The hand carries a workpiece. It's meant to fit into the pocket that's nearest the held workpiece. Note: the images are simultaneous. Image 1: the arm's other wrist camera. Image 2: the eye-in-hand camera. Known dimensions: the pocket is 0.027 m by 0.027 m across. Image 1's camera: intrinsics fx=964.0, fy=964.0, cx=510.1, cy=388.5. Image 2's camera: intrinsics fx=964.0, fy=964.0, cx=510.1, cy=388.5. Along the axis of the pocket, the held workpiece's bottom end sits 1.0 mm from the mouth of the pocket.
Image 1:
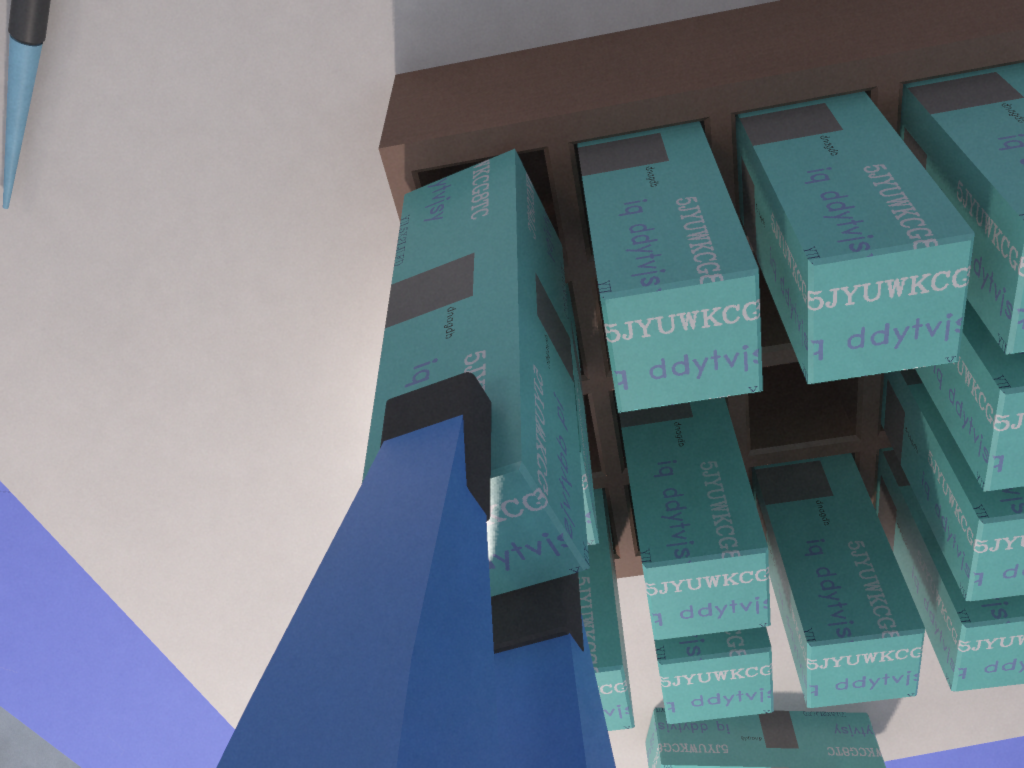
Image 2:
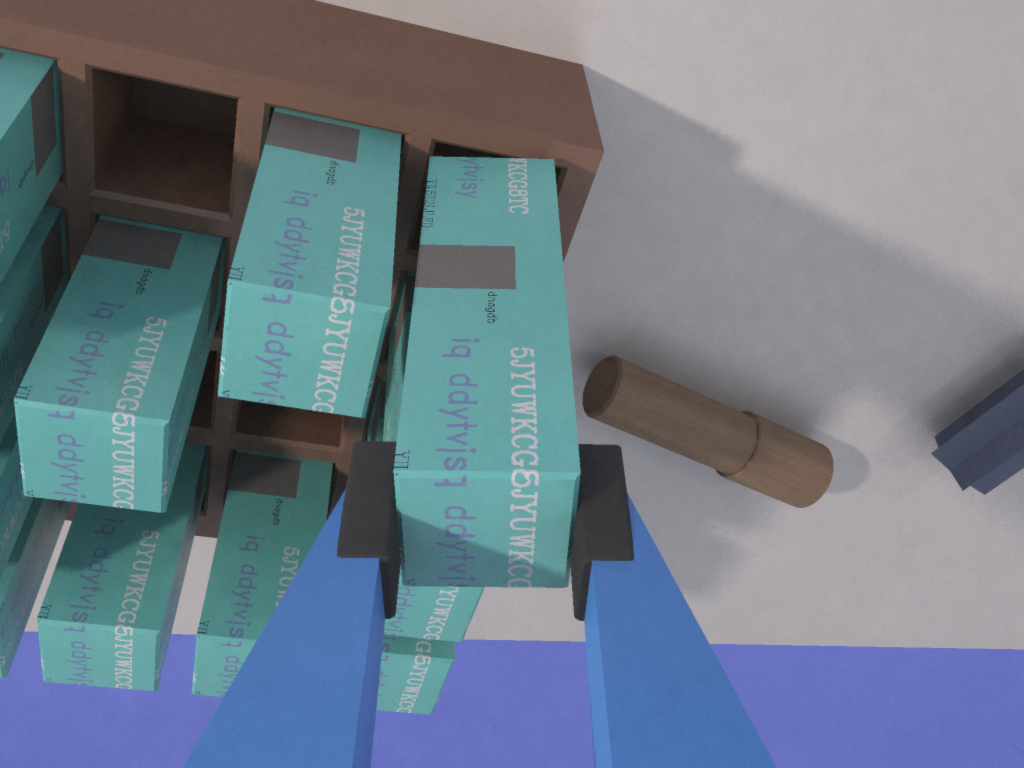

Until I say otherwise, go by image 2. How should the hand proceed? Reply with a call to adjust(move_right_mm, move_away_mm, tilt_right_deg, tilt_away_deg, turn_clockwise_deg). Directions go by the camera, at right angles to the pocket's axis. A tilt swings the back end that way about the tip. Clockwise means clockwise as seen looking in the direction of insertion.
adjust(-1.6, 1.1, 3, 2, 13)
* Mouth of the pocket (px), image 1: (492, 219)
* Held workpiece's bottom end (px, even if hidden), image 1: (484, 218)
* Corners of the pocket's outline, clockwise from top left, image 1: (417, 174), (543, 151), (563, 262), (446, 282)
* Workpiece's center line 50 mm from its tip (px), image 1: (481, 368)
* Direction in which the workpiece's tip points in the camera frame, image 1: [-0.01, -0.66, 0.75]
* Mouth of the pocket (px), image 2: (484, 212)
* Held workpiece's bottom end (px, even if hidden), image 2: (491, 210)
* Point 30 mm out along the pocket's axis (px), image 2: (489, 297)
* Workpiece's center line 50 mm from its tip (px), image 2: (488, 359)
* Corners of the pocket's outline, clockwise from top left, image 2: (435, 143), (562, 171), (527, 273), (410, 251)
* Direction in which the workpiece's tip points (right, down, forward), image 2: [-0.01, -0.66, 0.75]
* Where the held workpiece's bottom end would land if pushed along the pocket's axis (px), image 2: (491, 207)
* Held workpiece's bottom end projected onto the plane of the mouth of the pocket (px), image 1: (485, 216)
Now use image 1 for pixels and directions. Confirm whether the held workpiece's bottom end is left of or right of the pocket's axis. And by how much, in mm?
Left, 2 mm
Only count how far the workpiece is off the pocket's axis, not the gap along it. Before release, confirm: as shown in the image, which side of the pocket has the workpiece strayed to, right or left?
Left
